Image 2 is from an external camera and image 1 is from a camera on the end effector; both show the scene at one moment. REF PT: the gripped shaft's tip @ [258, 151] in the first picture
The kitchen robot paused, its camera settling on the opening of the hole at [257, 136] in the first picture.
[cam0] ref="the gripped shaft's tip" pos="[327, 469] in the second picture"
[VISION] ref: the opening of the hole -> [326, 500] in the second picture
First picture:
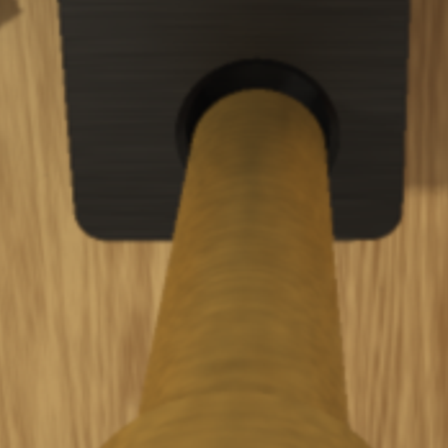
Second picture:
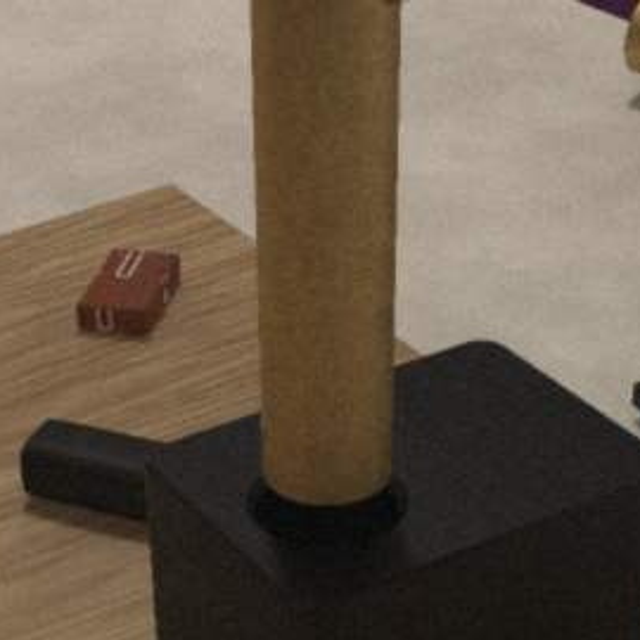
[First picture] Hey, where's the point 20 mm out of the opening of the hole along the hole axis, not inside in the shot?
[255, 181]

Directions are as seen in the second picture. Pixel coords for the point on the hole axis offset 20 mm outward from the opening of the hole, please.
[326, 406]

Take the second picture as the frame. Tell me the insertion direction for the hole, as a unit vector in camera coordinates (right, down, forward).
[0.03, 0.77, 0.63]

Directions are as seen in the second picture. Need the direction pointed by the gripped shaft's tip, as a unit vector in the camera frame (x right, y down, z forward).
[0.03, 0.77, 0.63]

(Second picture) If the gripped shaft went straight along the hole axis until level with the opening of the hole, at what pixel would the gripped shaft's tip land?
[327, 501]

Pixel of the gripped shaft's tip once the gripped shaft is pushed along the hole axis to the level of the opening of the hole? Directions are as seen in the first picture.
[259, 137]

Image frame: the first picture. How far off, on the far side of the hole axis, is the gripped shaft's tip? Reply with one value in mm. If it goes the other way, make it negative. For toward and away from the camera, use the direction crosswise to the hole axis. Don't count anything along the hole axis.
0

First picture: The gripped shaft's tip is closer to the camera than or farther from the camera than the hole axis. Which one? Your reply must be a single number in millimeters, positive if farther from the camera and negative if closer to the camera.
0
